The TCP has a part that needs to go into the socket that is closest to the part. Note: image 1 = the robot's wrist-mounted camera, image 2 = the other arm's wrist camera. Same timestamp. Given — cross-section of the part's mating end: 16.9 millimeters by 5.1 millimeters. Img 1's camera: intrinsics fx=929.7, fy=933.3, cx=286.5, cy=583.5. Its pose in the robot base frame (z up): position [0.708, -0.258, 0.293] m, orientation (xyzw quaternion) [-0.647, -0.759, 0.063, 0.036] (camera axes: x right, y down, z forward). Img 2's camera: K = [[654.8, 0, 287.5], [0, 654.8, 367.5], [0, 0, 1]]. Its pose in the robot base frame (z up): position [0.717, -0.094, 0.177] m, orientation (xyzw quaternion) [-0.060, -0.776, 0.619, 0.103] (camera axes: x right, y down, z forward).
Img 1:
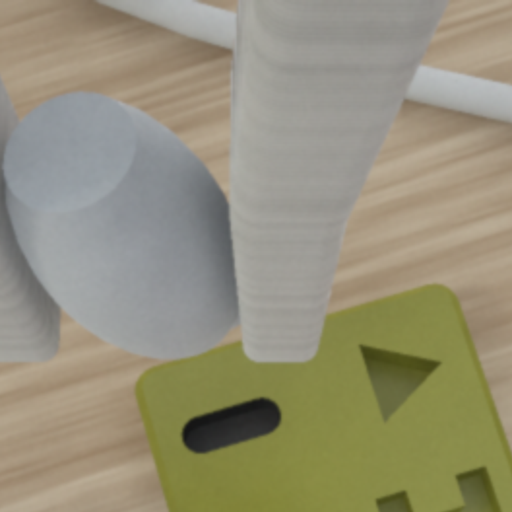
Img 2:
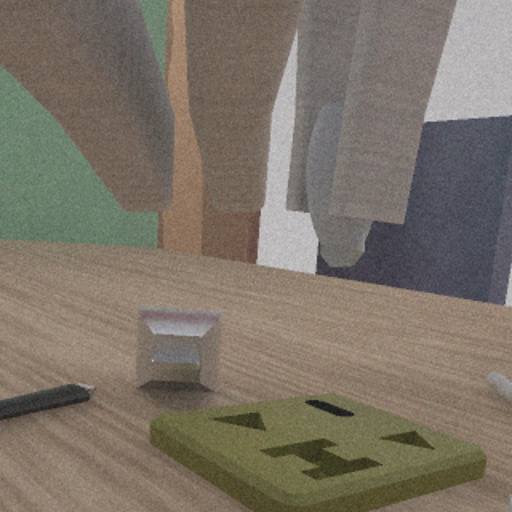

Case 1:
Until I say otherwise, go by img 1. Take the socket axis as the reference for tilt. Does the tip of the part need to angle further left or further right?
Further left
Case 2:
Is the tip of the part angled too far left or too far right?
Too far right
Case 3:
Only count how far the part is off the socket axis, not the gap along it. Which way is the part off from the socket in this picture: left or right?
left
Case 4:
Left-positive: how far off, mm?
1 mm
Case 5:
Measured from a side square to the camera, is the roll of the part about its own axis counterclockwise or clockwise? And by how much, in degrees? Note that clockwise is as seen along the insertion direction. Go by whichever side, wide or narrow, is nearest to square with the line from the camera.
clockwise, 21 degrees
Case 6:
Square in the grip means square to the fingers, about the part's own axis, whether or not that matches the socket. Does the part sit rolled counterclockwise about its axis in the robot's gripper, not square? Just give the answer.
yes
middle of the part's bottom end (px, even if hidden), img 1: (200, 331)
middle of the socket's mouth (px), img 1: (231, 425)
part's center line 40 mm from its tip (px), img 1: (92, 183)
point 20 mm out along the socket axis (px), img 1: (221, 388)
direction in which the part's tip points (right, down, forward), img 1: [0.18, 0.10, 0.98]
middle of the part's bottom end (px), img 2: (342, 266)
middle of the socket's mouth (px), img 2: (329, 408)
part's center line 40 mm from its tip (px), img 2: (342, 128)
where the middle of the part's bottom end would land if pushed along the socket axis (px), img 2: (327, 407)
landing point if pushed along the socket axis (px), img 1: (227, 426)
